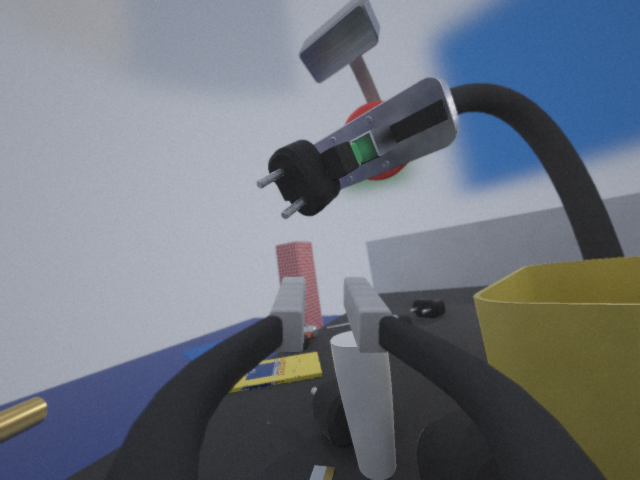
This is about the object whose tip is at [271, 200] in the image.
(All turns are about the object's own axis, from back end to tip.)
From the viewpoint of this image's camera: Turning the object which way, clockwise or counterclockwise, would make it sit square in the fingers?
clockwise
